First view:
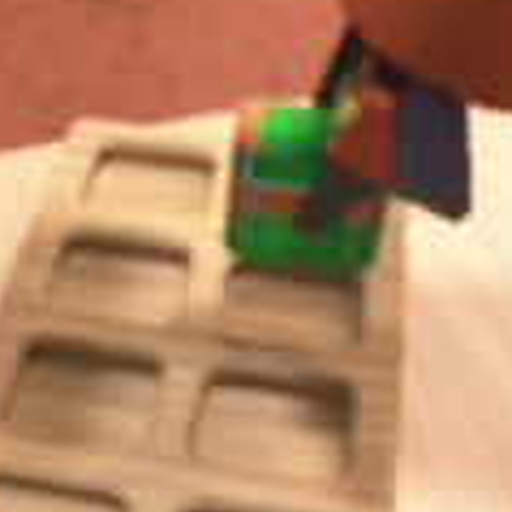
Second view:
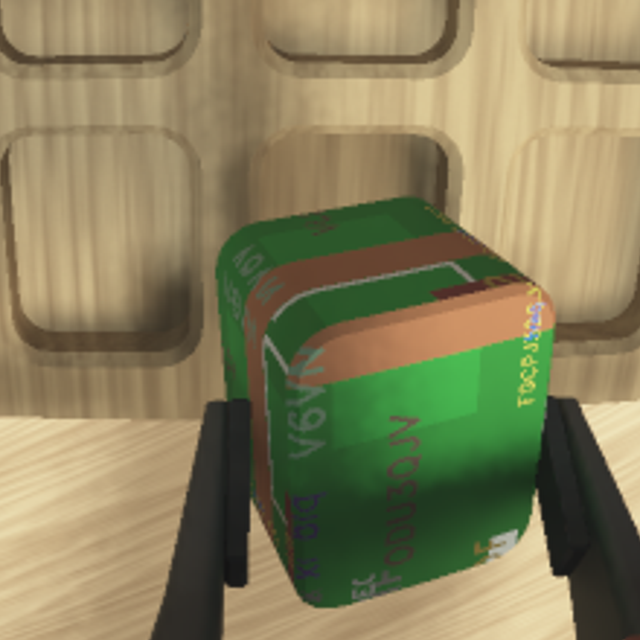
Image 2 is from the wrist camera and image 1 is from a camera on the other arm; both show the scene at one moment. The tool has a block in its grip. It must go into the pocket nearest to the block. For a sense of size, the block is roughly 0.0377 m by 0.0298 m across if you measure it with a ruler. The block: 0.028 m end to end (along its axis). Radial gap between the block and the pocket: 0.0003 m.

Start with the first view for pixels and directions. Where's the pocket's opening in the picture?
[292, 297]
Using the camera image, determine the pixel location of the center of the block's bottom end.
[298, 233]
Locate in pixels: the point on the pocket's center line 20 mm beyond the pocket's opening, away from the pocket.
[299, 246]
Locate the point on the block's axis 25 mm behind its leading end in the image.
[312, 142]
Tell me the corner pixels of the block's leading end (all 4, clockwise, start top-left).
[230, 198], [366, 214], [374, 272], [223, 255]
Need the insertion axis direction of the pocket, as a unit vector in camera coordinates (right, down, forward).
[-0.04, 0.71, 0.71]
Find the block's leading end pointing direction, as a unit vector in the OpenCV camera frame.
[-0.09, 0.85, 0.52]
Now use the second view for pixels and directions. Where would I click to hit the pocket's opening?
[354, 251]
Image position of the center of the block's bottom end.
[332, 341]
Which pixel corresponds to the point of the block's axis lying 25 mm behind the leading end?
[415, 447]
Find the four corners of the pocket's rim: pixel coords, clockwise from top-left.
[262, 137], [454, 137], [434, 353], [258, 357]
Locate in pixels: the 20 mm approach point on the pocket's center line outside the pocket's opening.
[375, 304]
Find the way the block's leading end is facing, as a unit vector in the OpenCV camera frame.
[-0.25, -0.32, 0.91]
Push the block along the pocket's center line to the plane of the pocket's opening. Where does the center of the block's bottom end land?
[307, 249]
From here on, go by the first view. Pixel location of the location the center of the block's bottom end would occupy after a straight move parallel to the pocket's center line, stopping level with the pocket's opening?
[287, 318]
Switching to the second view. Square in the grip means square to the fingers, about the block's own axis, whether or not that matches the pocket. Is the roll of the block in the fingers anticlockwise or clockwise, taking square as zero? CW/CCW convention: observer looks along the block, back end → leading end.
Anticlockwise
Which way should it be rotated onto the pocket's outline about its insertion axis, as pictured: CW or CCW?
CW
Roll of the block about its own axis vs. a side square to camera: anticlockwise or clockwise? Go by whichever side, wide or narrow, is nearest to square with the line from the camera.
Clockwise
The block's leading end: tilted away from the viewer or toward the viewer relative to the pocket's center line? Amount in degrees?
Toward, 6°
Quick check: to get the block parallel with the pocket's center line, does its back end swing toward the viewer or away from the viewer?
Toward
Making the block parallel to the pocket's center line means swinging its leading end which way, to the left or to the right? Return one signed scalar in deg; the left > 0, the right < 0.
-13
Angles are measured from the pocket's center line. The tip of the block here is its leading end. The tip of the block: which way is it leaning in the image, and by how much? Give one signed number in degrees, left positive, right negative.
13°
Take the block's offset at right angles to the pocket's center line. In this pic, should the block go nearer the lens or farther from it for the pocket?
Farther
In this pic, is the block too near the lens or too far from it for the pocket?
Too near
